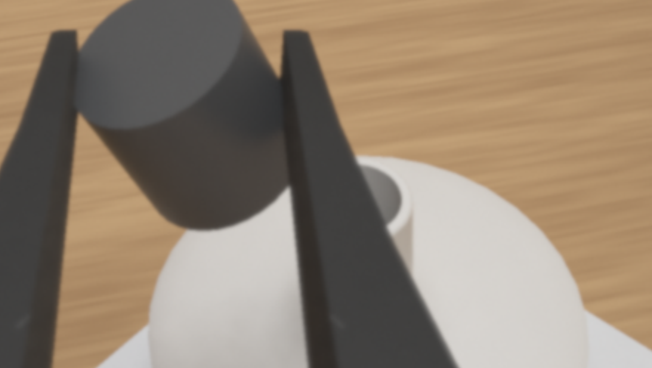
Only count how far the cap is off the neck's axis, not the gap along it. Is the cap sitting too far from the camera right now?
No
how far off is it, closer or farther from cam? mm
closer, 5 mm
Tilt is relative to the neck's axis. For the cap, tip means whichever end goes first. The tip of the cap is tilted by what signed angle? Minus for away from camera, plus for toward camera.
-5°
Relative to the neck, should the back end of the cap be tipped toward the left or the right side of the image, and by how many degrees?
Toward the right side, 17 degrees
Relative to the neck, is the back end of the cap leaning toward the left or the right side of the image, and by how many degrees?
Toward the left side, 17 degrees
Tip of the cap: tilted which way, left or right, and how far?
17° to the right
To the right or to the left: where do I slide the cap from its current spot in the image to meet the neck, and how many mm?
To the right, 14 mm
